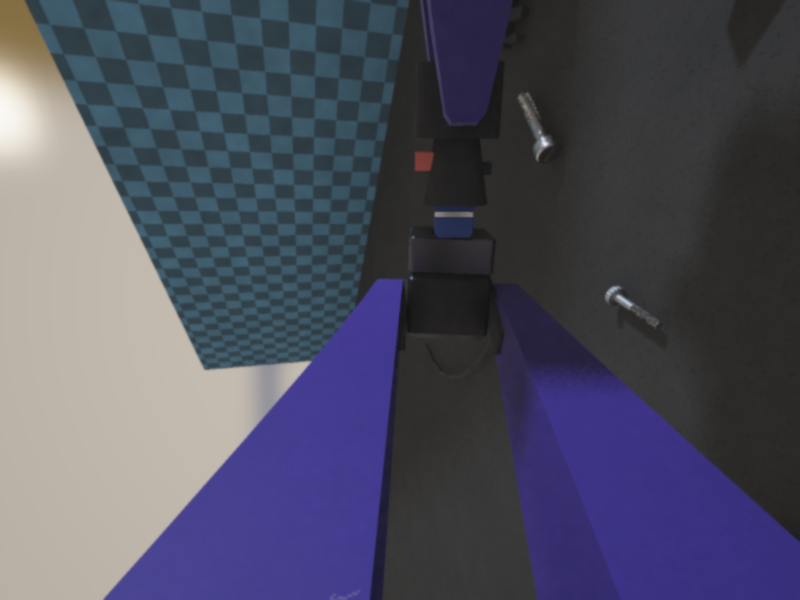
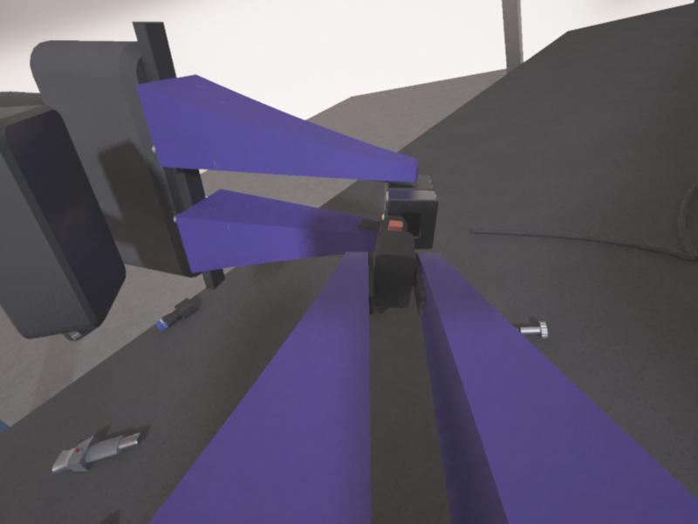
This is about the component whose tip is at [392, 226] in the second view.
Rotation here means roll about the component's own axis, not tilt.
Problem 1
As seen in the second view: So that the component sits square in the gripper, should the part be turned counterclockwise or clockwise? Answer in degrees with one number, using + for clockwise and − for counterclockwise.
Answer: -2.8
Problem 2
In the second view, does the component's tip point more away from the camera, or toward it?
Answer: Away
